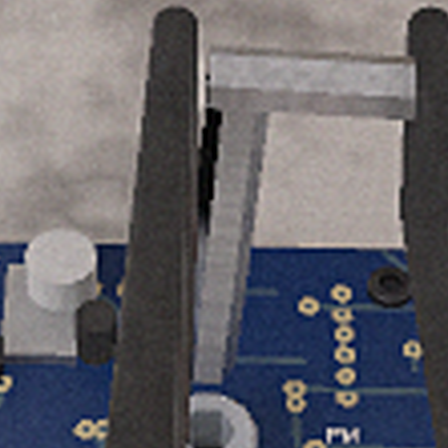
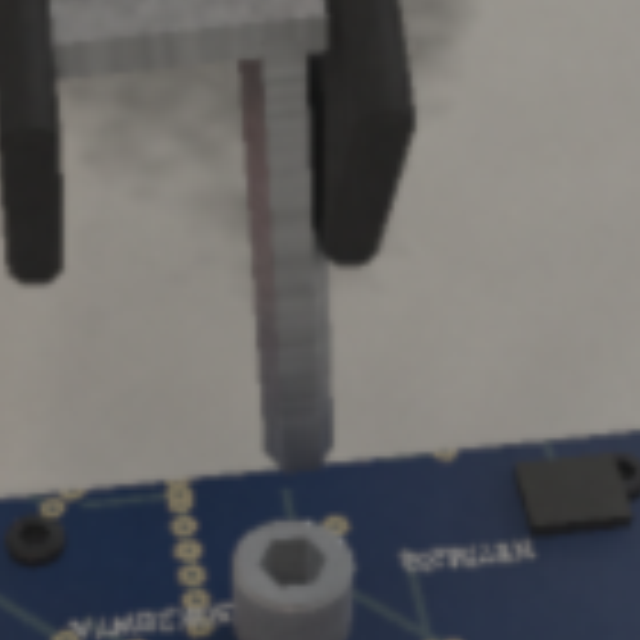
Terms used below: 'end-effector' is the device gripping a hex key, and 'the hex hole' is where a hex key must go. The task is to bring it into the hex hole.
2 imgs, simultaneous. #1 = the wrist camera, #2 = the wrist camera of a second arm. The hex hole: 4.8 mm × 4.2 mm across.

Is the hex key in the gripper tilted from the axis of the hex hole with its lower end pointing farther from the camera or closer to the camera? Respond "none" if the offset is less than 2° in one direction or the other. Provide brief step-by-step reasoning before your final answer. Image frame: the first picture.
Lower end at (206, 365)
30 mm back along its center line: (236, 117)
If it were straight, that would be at (217, 118)
The difference has a component of 1.4 px farther from the camera
At about 10.47 px/mm, that's 1.4 / 10.47 = 0.1 mm
Its tail end leans asin(0.1 / 30) = 0° that way
So: none
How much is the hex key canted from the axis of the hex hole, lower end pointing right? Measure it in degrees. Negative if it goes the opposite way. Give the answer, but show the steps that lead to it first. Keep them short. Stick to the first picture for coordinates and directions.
Lower end at (206, 365)
30 mm back along its center line: (236, 117)
If it were straight, that would be at (217, 118)
The difference has a component of 18.4 px right
At about 14.27 px/mm, that's 18.4 / 14.27 = 1.3 mm
Its tail end leans asin(1.3 / 30) = 2° that way, so its lower end points left
So: -2
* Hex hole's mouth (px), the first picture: (208, 430)
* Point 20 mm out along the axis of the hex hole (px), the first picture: (214, 288)
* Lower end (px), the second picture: (299, 451)
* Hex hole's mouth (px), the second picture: (293, 561)
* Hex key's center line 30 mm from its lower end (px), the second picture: (281, 77)
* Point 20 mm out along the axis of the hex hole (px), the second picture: (295, 350)
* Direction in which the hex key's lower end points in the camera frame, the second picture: [0.03, 0.66, 0.75]
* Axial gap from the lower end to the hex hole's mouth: 10.4 mm
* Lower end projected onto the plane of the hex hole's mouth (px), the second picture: (297, 555)
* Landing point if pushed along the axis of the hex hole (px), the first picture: (203, 435)
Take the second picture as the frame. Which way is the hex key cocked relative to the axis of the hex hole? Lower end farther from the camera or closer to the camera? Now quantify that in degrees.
Farther, 1°
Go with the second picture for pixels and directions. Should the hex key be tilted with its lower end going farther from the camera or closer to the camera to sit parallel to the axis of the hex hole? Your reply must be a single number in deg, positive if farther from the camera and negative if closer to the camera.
-1
